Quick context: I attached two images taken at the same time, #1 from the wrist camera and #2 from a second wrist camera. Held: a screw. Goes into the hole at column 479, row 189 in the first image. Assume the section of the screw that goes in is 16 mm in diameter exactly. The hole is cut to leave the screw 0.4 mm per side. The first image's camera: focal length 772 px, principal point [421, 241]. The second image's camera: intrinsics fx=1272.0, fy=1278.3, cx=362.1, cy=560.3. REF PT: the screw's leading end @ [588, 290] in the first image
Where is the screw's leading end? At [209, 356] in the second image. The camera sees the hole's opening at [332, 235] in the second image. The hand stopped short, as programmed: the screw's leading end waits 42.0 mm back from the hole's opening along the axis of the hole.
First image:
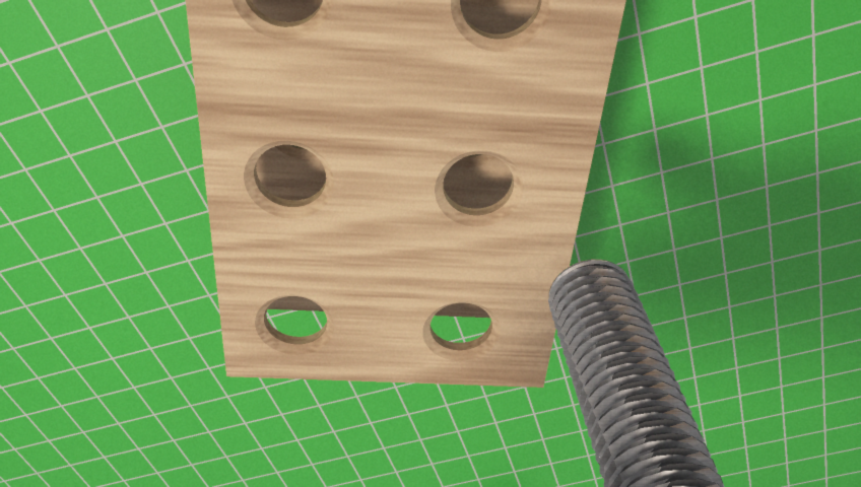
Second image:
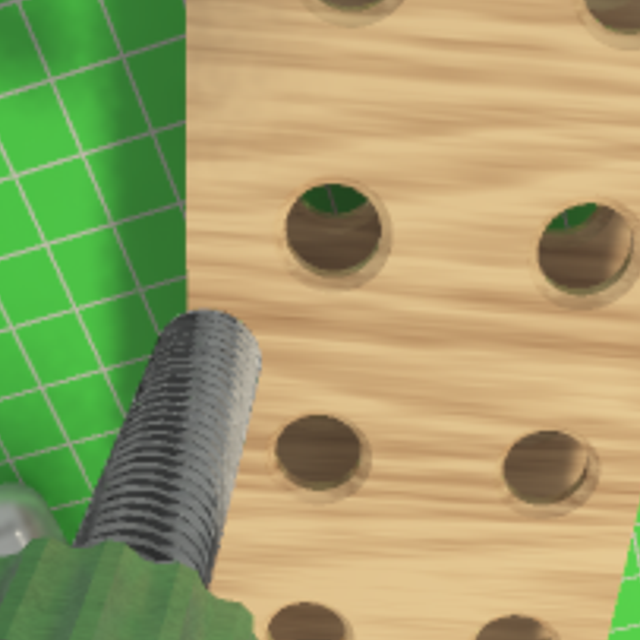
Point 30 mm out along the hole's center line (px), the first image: [490, 265]
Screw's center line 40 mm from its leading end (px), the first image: [653, 461]
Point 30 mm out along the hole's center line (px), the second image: [329, 306]
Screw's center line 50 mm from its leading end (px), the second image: [147, 547]
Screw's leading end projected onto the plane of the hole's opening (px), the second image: [232, 249]
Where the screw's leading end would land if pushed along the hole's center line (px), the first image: [553, 179]
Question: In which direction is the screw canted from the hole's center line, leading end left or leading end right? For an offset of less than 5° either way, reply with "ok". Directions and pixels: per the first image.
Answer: ok
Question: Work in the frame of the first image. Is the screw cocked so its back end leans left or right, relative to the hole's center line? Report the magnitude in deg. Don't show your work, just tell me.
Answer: Right, 2°
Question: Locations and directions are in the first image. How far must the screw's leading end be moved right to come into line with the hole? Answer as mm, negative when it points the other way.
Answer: -17.4
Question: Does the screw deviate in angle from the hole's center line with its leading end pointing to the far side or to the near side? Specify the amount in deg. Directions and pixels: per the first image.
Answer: Near side, 1°
